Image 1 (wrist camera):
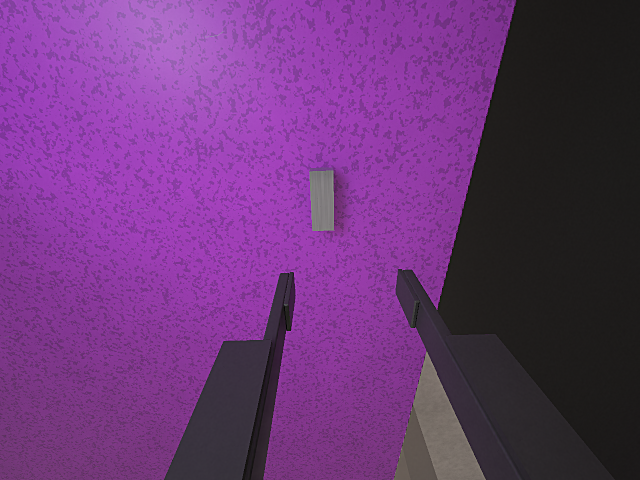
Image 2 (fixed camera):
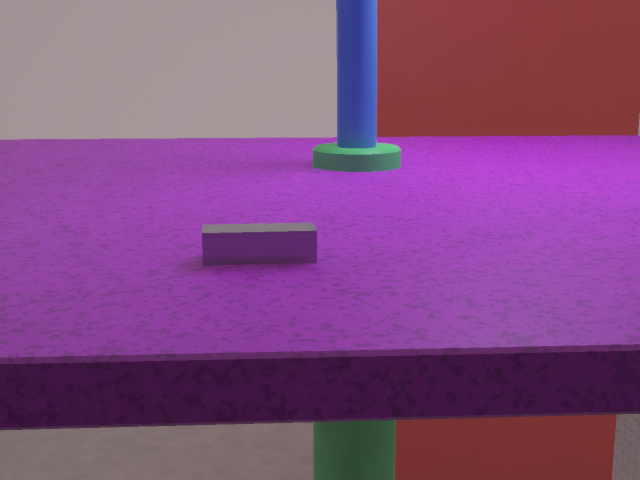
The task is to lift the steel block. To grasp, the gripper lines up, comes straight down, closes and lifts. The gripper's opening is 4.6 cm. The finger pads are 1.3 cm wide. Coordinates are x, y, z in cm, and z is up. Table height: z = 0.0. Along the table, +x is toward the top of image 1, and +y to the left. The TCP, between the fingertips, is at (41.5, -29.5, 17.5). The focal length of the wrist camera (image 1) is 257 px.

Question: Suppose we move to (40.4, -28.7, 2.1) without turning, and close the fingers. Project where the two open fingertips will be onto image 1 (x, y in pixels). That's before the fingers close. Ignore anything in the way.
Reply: (300, 204) and (345, 203)

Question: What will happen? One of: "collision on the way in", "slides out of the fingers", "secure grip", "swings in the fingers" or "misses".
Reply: misses

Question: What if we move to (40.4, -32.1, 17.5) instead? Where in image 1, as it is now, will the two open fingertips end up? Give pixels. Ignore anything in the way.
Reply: (350, 302) and (448, 300)

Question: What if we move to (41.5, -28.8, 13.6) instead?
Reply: (288, 245) and (366, 243)
